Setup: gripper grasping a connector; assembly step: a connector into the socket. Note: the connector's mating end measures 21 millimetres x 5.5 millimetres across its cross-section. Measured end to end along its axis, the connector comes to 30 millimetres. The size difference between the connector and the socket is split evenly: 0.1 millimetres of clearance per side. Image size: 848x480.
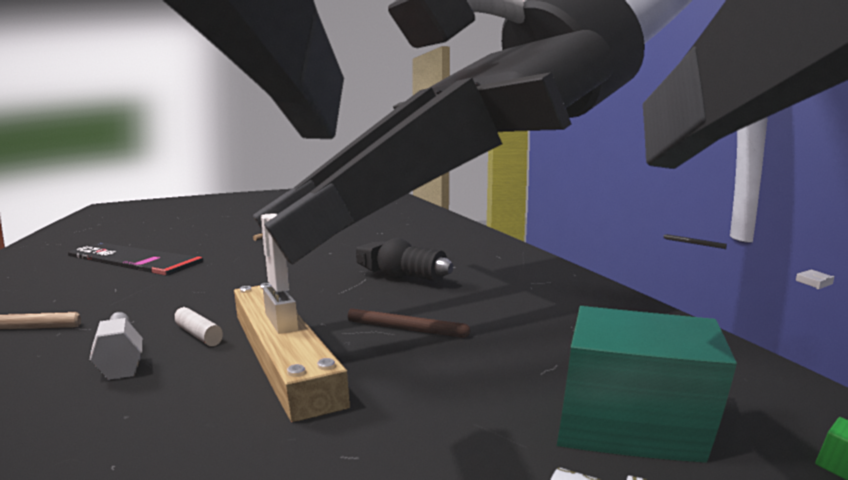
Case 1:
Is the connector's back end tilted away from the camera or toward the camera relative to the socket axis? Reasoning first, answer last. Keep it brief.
If it were straight, the connector would be seen about 72° from end-on
It's seen about 77° from end-on
Its back end leans 77 - 72 = 5° away from the camera, so its lower end points toward the camera
So: away

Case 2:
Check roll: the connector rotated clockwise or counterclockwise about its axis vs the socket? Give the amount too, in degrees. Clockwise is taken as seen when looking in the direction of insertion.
3° clockwise

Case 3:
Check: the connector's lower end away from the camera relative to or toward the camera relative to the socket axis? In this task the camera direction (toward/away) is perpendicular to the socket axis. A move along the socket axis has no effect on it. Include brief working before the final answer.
Lower end at (278, 285), socket at (278, 293)
Gap along the axis ≈ 1.7 mm
Pushed straight in, it lands at (278, 289)
Its miss has a component of 3.7 px away from the camera
Scale that way ≈ 0.76 px/mm
Offset = 3.7 / 0.76 = 4.9 mm
So: away
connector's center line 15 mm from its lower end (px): (275, 251)
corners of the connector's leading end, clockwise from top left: (268, 281), (279, 280), (289, 290), (276, 292)
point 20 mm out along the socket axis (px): (274, 247)
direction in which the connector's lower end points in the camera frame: [0.04, 0.99, 0.14]
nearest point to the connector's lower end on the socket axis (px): (277, 289)
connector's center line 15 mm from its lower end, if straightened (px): (275, 252)
